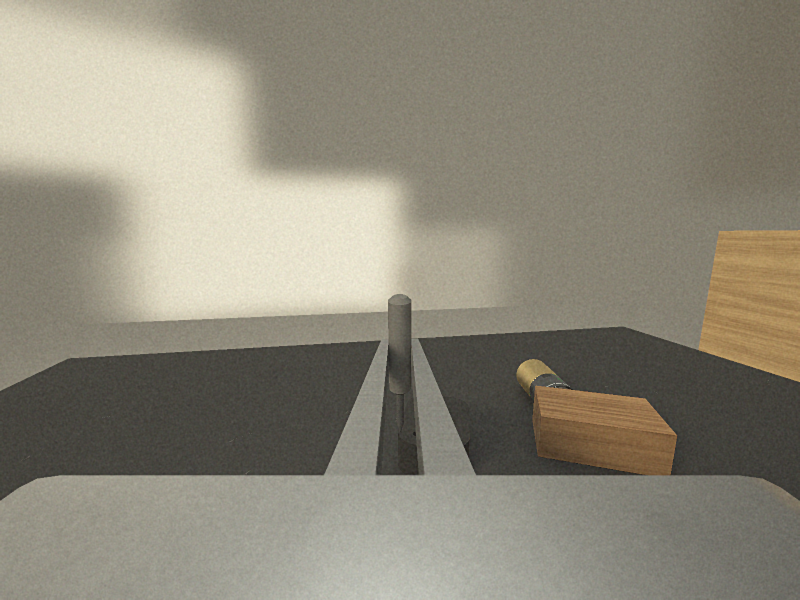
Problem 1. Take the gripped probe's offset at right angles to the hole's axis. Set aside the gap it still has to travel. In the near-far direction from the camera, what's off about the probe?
It's too near the camera.
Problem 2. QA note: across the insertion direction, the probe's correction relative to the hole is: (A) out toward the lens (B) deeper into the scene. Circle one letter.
B
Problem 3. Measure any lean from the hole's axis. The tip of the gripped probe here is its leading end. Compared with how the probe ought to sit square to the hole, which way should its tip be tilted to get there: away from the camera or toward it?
Toward it
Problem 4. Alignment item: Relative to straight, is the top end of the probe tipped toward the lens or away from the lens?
The top end is tipped 10° toward the lens.
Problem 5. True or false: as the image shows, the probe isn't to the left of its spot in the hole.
False
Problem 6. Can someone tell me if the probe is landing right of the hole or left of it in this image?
It's landing left of it.
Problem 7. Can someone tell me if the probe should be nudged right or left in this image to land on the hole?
It should be nudged right.
